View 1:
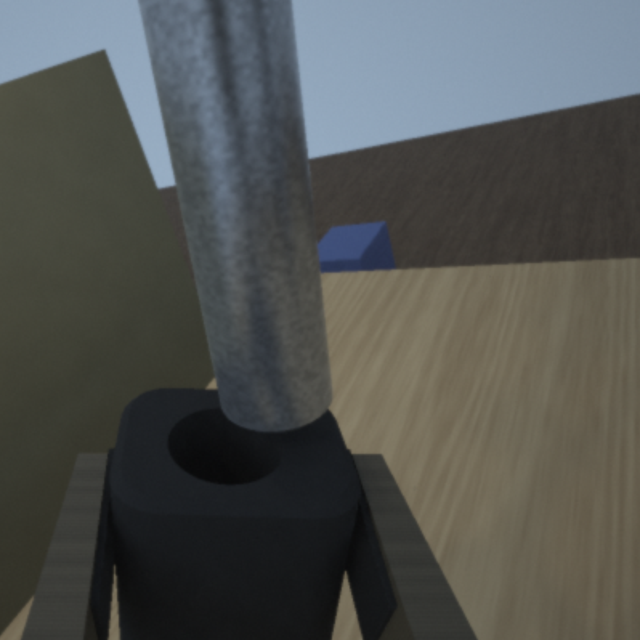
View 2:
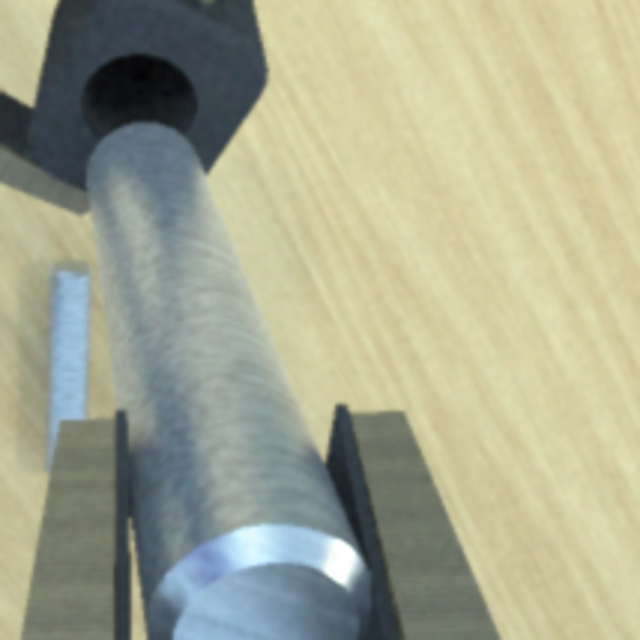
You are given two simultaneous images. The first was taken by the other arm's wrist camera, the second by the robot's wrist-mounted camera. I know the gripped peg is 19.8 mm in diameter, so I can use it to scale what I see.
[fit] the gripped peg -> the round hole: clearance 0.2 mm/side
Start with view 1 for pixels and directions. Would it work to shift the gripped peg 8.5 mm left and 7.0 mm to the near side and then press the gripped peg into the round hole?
No. Tilt the gripped peg's rear end 12° right, pivoting on its tip. Then make that move, and push it straight in.
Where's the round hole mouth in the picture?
(225, 442)
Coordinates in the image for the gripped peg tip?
(276, 405)
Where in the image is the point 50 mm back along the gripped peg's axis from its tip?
(232, 119)
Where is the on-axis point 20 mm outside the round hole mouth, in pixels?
(230, 342)
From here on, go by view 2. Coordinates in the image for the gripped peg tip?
(142, 171)
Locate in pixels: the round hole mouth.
(139, 105)
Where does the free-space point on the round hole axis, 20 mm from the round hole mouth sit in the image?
(137, 167)
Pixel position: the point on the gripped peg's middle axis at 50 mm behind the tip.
(182, 320)
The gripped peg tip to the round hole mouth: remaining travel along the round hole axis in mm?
4.2 mm
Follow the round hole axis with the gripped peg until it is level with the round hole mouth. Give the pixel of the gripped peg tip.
(142, 159)
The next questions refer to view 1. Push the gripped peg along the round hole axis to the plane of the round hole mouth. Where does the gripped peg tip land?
(275, 423)
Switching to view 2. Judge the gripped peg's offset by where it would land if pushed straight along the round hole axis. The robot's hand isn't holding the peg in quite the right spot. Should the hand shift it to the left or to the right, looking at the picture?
It should shift it to the left.
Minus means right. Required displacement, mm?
0.8 mm
